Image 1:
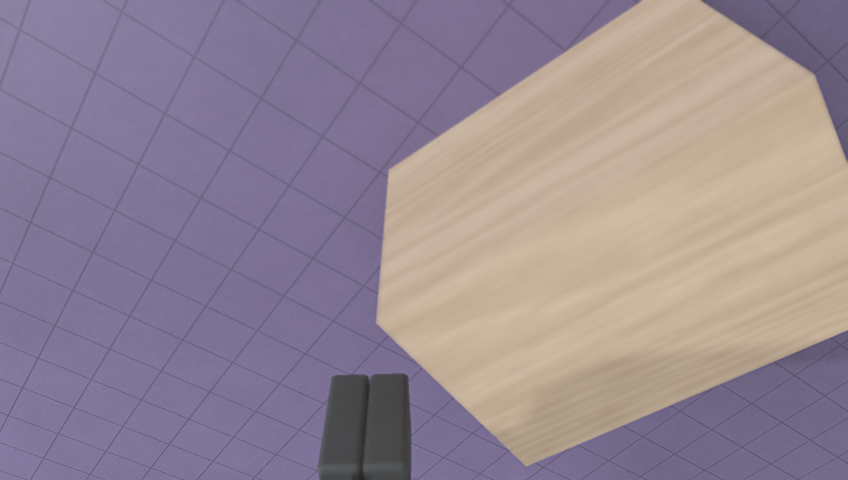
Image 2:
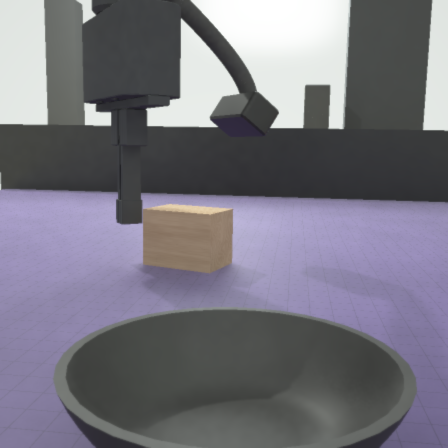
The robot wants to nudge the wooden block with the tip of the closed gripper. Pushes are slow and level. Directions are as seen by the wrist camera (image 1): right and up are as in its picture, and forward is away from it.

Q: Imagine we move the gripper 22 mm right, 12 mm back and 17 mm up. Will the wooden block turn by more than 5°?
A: No.

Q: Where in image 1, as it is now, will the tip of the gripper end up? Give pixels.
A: [514, 313]

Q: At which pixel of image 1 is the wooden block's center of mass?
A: [598, 226]
